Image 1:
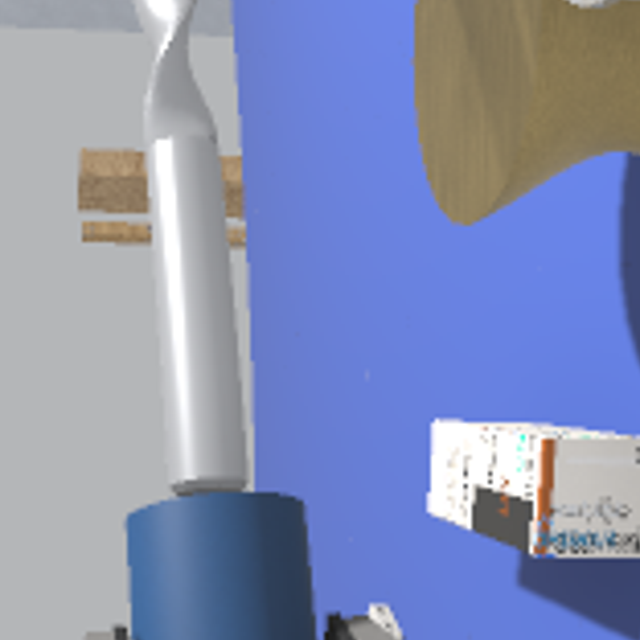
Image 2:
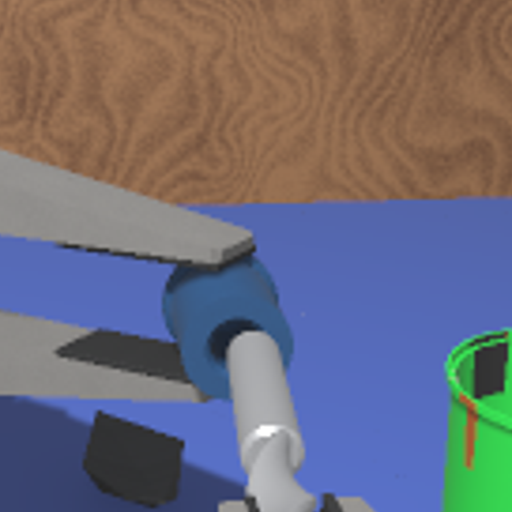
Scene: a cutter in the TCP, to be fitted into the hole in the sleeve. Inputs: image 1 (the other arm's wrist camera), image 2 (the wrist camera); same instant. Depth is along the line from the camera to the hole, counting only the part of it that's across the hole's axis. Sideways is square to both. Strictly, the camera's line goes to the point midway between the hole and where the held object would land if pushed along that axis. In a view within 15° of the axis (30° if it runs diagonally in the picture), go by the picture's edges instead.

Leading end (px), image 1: (209, 493)
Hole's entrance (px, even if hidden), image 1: (215, 514)
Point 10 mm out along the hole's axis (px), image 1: (207, 425)
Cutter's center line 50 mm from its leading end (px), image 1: (175, 82)
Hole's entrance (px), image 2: (237, 349)
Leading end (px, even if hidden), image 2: (252, 354)
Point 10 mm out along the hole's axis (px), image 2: (245, 369)
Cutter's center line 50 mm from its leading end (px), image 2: (278, 485)
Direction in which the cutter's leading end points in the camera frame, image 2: [0.08, -0.22, 0.97]
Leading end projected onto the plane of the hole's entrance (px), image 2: (250, 348)
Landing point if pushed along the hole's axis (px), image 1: (211, 519)

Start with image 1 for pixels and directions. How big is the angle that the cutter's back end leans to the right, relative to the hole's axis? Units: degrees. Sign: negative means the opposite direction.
1

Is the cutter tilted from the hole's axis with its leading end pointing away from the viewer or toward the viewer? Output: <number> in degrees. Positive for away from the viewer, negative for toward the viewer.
4

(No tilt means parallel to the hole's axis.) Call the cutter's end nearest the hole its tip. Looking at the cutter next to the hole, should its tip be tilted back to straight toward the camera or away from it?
Its tip should be tilted back toward the camera.

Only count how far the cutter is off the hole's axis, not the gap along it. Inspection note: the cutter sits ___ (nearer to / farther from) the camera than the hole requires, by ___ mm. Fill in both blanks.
Farther from, 2.1 mm
